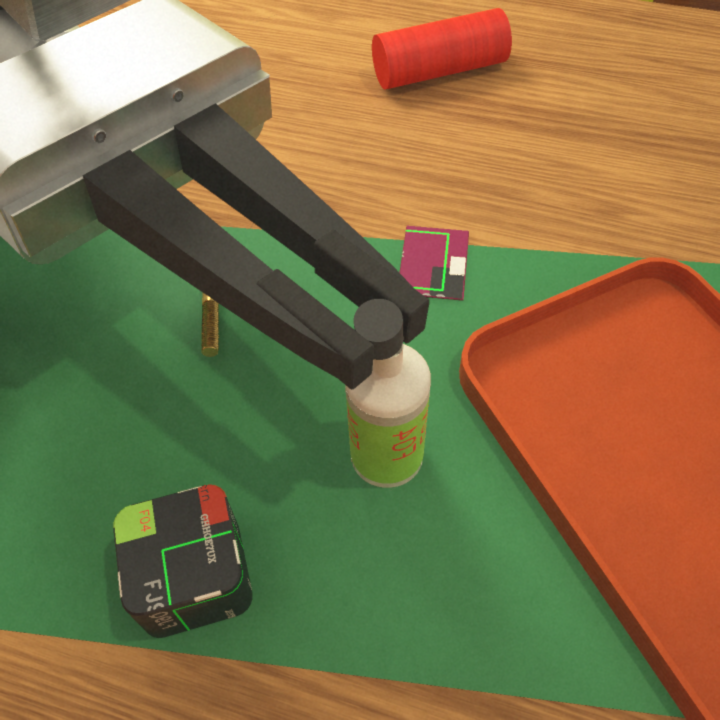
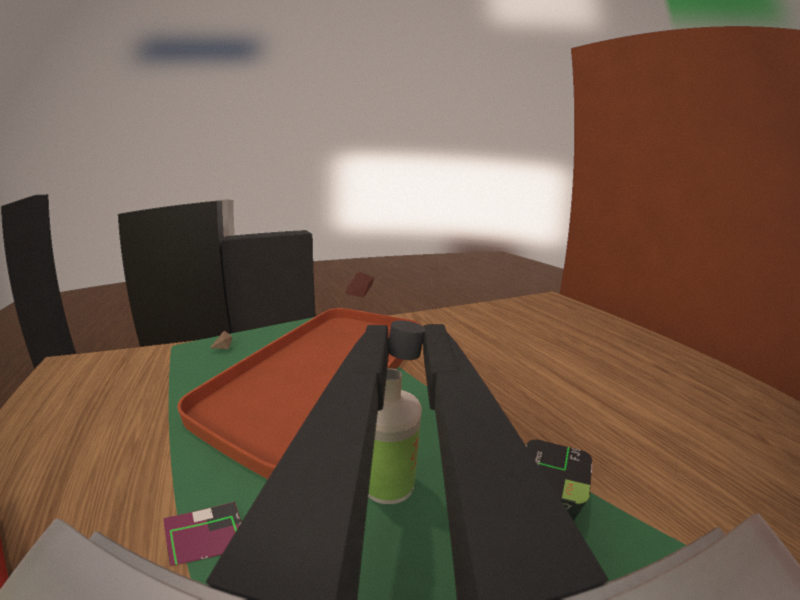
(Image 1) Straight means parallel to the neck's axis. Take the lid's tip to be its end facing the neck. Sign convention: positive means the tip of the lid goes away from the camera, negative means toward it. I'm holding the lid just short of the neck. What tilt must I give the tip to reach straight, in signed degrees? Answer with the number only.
-9
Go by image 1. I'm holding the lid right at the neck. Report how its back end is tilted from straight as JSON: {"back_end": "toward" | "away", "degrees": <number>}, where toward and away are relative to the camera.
{"back_end": "toward", "degrees": 9}
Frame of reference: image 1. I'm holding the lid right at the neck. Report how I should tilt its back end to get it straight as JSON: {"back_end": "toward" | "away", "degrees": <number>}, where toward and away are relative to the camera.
{"back_end": "away", "degrees": 9}
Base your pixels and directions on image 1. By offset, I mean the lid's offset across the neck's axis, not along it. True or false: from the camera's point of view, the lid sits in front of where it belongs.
True
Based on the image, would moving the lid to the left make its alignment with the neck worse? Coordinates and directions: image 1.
Yes
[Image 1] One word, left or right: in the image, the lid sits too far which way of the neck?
left
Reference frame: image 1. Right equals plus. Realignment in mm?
2.7 mm
